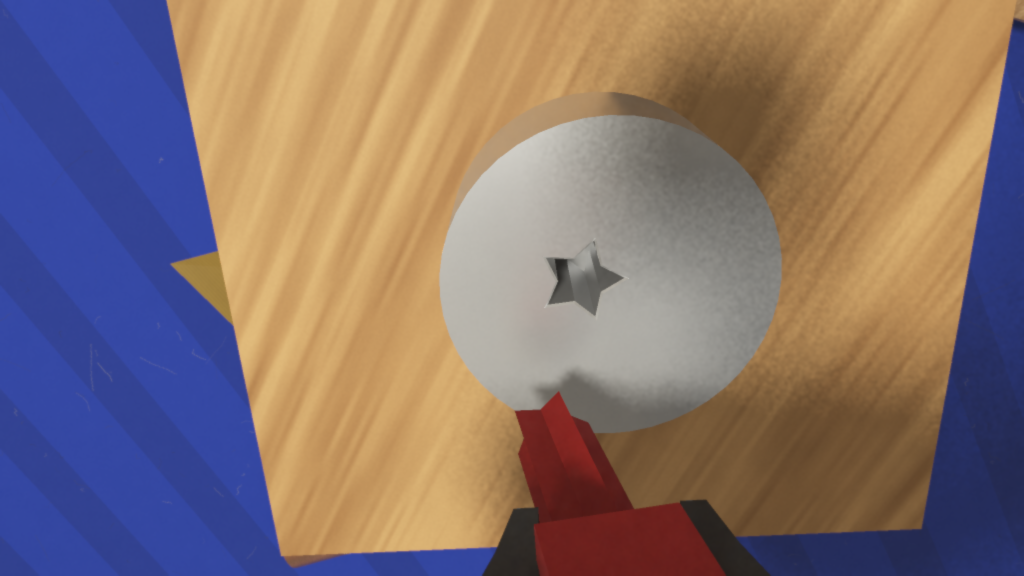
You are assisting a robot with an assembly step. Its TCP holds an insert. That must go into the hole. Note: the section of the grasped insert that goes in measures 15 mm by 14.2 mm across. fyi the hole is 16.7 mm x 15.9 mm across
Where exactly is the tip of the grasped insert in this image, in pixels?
[548, 427]
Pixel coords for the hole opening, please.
[581, 280]
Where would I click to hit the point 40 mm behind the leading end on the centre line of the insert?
[600, 553]
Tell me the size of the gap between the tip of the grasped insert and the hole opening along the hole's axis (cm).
1.86 cm
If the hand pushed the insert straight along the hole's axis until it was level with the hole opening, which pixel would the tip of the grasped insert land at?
[544, 381]
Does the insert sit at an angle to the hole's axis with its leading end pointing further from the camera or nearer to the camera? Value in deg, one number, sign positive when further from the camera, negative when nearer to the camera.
4.2
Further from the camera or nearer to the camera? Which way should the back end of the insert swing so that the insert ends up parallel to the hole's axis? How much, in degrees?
Further, 4.2 degrees
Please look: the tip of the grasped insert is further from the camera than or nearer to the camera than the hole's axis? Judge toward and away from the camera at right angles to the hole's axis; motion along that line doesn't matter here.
Further
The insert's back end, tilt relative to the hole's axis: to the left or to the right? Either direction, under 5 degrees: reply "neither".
Right
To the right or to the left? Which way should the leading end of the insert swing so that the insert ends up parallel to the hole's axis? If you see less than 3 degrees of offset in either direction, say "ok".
Right
